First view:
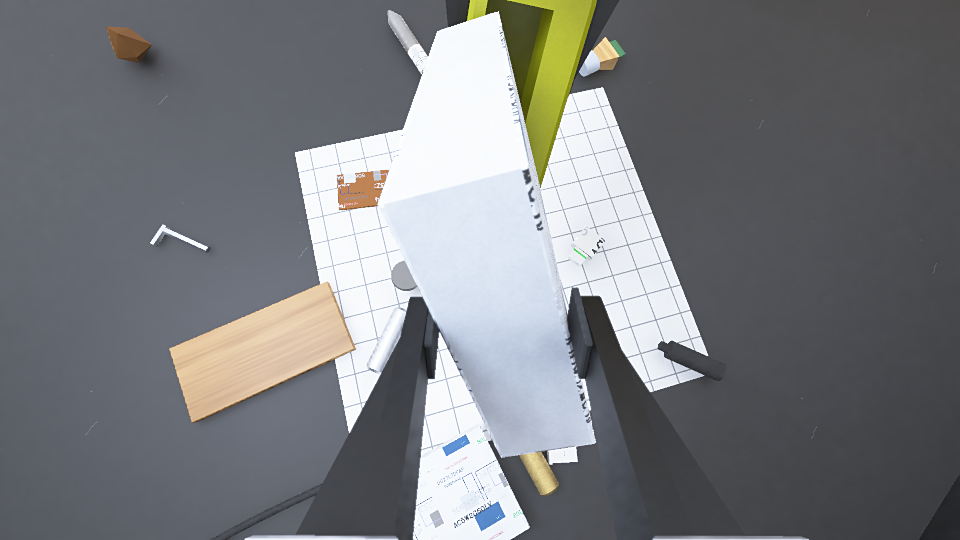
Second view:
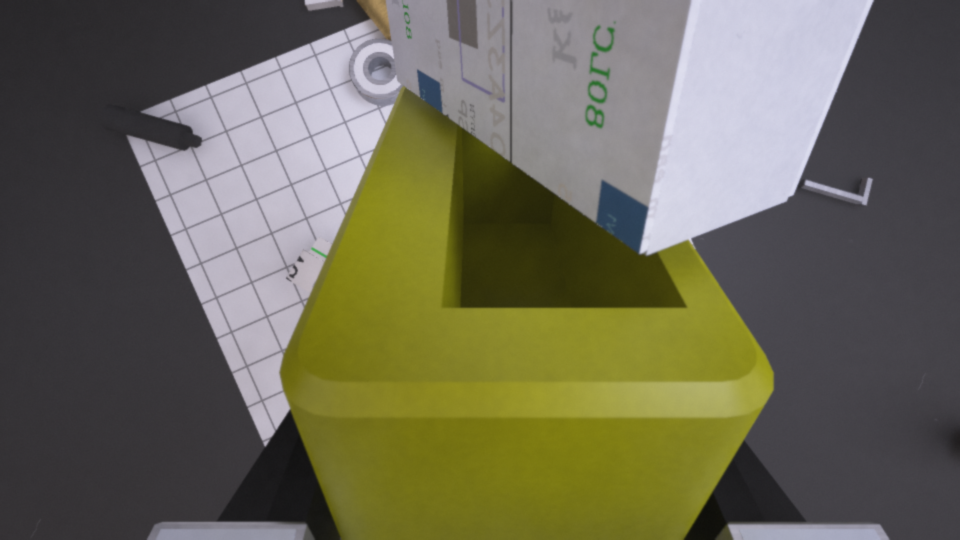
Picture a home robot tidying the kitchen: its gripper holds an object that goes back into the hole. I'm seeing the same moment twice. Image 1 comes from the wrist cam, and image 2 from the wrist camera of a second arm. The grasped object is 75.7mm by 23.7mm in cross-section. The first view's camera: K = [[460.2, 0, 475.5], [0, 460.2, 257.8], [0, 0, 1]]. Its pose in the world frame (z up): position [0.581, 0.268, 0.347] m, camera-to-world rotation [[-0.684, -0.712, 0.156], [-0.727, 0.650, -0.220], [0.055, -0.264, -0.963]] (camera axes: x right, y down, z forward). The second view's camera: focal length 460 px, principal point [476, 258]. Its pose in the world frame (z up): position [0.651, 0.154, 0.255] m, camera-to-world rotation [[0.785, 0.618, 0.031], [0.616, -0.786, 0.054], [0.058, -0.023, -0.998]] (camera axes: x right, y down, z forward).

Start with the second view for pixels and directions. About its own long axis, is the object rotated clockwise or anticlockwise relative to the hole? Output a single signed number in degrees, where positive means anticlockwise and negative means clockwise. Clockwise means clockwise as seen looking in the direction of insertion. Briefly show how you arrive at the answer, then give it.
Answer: Across its tip, its midline runs from [476, 137] to [589, 111]
Matched to the hole, that would run from [469, 126] to [602, 120]
So it's rolled about 27° anticlockwise
Final answer: 27

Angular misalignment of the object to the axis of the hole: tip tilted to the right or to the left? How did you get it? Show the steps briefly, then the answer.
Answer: Tip at [535, 123]
10 mm back along its center line: [537, 61]
If it were straight, that would be at [540, 61]
The difference has a component of 2.8 px to the left
At about 6.37 px/mm, that's 2.8 / 6.37 = 0.4 mm
Its back end leans asin(0.4 / 10) = 2° that way, so its tip points to the right
Final answer: right

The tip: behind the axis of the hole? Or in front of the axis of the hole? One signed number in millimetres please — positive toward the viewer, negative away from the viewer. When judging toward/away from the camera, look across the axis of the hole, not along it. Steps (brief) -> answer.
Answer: The second view: tip at [535, 123], hole at [529, 152]
The first view: tip at [494, 117], hole at [499, 105]
Let g be the gap along the axis, d the offset away from the second view's camera, and s the offset to the right in the second view
s ≈ 0.7 mm
In the second view it looks 4.8 mm out along the axis: 0.92 g + 0.4 d = 4.8
In the first view it looks 4.9 mm out along the axis: 0.31 g + 0.9 d - 0.29 s = 4.9
Solving: g = 3.2 mm, d = 4.6 mm
Final answer: -4.6

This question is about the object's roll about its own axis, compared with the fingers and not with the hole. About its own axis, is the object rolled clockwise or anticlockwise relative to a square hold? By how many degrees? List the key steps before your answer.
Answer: Across its tip, its midline runs from [476, 137] to [589, 111]
Square in the fingers, that would run from [470, 131] to [598, 116]
So it's rolled about 16° anticlockwise
Final answer: anticlockwise, 16 degrees

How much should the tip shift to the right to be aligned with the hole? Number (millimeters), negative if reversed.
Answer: -0.7

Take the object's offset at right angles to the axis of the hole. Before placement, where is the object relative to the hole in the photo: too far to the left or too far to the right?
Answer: It's too far to the right.
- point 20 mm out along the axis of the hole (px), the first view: [498, 122]
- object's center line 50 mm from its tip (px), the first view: [497, 172]
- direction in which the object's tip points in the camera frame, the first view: [0.01, -0.60, 0.80]
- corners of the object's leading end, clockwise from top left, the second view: [400, 83], [490, 67], [787, 199], [640, 255]
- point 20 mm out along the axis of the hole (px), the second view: [538, 19]
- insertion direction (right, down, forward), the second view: [0.00, 0.80, 0.59]
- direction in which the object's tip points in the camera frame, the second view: [0.04, 0.80, 0.59]
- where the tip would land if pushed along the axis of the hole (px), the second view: [534, 142]
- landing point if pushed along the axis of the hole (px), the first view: [494, 115]

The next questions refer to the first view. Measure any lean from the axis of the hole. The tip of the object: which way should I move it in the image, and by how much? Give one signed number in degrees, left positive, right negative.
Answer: -2°
